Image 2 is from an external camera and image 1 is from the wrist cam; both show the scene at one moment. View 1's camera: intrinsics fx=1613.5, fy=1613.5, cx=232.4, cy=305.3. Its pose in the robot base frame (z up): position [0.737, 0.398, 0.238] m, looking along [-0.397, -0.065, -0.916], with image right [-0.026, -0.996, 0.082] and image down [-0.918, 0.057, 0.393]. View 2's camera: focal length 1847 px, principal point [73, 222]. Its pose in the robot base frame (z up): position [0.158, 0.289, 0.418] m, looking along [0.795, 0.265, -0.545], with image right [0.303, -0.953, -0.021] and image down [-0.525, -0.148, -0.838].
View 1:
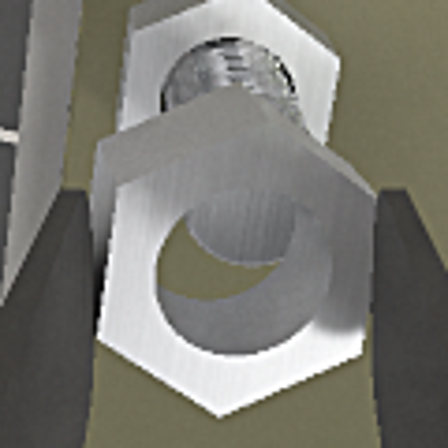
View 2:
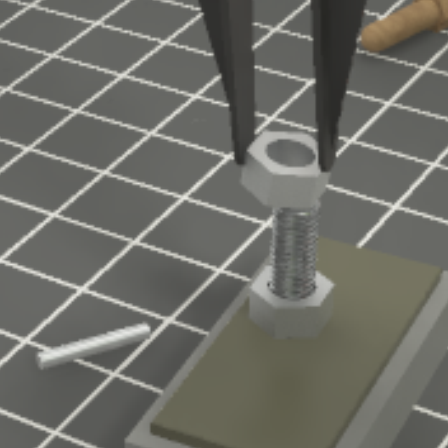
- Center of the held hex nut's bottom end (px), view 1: [213, 222]
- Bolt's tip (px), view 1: [255, 198]
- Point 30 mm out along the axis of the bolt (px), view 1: [288, 314]
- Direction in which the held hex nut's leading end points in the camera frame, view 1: [-0.21, -0.39, 0.89]
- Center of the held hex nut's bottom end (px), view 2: [283, 186]
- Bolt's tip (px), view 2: [296, 202]
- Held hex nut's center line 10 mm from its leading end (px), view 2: [288, 162]
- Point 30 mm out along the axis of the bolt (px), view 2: [300, 125]
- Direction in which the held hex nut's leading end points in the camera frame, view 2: [-0.10, 0.80, 0.59]
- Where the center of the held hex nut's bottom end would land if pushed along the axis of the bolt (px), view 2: [282, 200]
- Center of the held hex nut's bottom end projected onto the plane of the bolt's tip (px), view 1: [210, 203]
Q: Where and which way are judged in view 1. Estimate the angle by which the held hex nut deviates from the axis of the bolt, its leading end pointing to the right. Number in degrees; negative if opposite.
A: -7
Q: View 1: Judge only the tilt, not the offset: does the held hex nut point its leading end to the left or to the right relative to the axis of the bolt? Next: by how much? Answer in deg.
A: Left, 7 degrees
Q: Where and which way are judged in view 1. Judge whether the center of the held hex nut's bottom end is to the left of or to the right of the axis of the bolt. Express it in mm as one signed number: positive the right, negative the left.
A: -5
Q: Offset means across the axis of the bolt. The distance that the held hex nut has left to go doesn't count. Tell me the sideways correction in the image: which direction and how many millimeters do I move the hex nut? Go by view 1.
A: Right, 5 mm
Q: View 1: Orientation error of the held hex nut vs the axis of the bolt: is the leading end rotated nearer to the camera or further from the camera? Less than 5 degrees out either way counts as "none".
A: none
